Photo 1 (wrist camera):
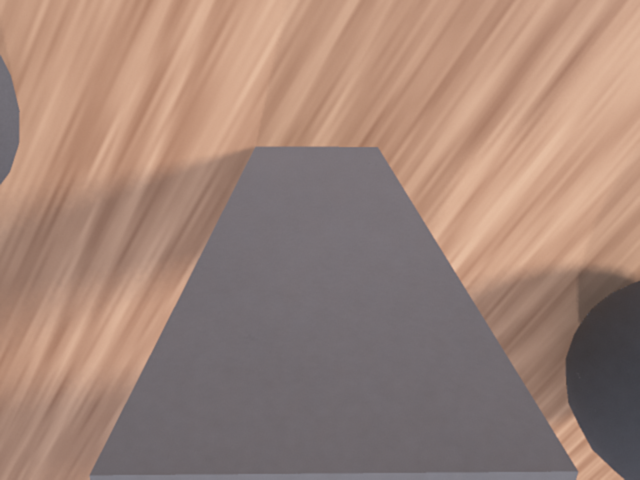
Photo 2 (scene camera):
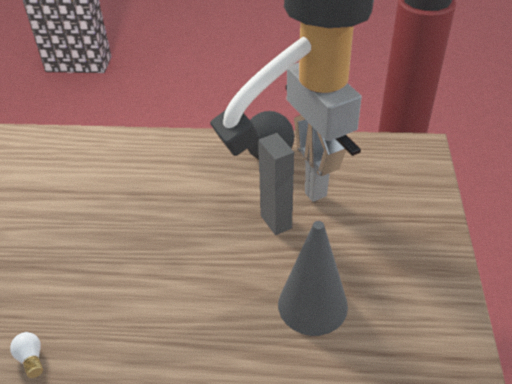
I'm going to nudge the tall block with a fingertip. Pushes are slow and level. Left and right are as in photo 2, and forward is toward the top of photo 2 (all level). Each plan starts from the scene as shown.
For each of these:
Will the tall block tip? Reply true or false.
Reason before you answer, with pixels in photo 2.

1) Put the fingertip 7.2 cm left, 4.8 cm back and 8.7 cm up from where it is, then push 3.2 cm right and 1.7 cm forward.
Center of mass: [276, 186]
Path: [248, 167] to [280, 155]
The push is 9.5 cm up, and the edge of the base is 1.0 cm past the center of mass.
Tipping takes table friction over about 0.1, and most tables have more.
Answer: true

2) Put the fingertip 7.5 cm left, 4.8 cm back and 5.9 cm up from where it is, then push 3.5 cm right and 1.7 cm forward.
Center of mass: [276, 186]
Path: [246, 188] to [281, 175]
The push is 6.7 cm up, and the edge of the base is 1.1 cm past the center of mass.
Tipping takes table friction over about 0.2, and most tables have more.
Answer: true
